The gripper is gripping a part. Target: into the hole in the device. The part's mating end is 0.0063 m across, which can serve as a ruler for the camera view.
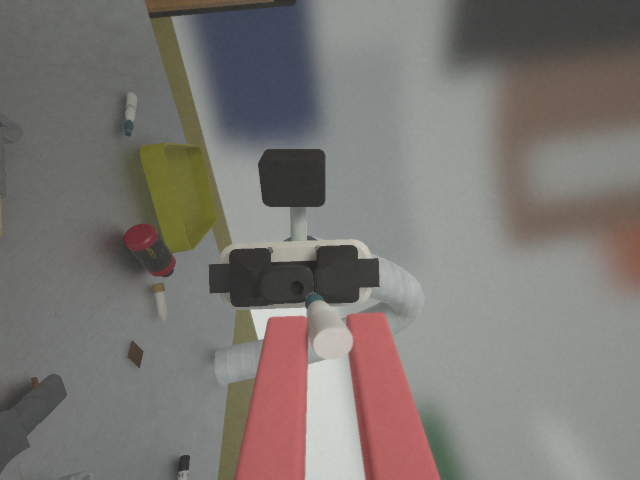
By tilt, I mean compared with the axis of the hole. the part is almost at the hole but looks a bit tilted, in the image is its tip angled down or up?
its tip is angled up.
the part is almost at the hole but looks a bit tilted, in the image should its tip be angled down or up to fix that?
its tip should be angled down.
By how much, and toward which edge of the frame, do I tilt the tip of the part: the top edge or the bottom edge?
3° toward the bottom edge
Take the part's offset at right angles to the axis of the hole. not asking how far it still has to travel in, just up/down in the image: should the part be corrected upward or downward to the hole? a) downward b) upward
b
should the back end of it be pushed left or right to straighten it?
left
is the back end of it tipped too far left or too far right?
right
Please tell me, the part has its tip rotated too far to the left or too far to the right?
Too far to the left.
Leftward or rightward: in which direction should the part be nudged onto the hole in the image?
Leftward
